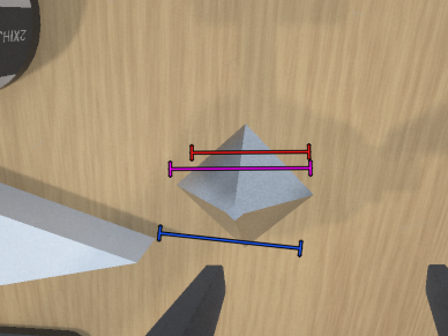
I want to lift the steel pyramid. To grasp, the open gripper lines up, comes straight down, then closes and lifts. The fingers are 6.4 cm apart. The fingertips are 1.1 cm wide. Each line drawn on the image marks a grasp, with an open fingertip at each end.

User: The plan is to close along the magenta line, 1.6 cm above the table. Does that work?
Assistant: No.
